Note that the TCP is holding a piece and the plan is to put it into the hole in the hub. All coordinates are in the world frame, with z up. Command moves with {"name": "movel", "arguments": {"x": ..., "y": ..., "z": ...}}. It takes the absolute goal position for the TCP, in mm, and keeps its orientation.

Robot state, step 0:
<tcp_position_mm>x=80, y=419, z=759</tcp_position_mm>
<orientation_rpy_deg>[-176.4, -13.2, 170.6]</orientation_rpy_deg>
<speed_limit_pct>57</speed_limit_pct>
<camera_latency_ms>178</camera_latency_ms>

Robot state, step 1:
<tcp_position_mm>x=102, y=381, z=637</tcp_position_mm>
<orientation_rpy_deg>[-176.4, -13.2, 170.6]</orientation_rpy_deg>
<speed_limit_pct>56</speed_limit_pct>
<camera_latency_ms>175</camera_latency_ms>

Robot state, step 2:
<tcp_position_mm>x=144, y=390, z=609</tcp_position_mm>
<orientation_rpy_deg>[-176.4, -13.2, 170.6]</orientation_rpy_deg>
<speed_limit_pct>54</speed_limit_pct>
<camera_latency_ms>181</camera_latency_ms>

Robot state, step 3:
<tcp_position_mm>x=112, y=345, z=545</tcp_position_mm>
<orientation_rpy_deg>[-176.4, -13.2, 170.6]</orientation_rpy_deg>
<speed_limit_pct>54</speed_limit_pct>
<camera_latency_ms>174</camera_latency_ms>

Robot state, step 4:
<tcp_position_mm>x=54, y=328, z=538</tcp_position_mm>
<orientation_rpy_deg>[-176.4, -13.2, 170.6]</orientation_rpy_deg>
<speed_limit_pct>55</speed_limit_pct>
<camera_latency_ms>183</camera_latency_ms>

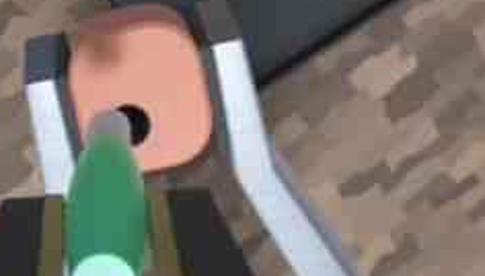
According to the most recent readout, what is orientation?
[-176.4, -13.2, 170.6]
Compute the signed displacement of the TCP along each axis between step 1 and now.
x=-48, y=-53, z=-99
